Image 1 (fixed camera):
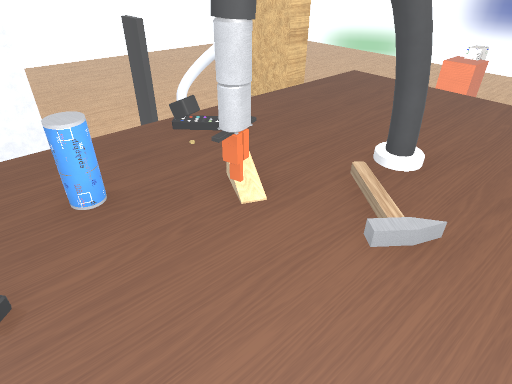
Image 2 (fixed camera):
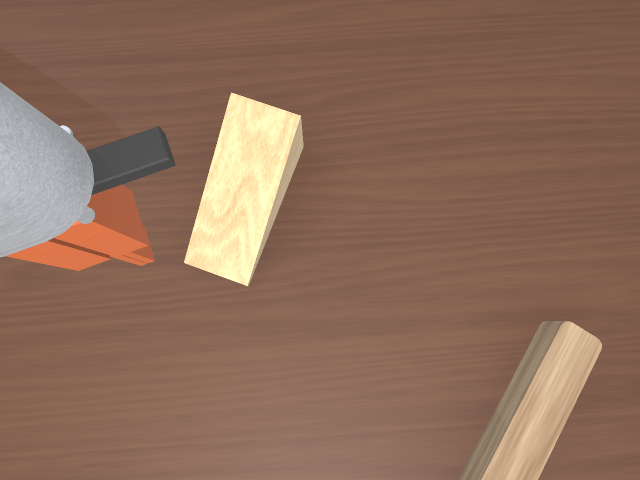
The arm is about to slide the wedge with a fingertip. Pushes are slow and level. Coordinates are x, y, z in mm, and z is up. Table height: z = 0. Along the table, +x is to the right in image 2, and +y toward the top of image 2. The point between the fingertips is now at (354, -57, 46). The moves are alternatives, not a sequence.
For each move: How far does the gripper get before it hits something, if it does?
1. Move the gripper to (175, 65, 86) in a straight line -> About 202 mm
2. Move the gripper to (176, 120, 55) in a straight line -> About 184 mm
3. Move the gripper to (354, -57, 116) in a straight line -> All the way
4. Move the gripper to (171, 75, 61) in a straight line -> About 196 mm
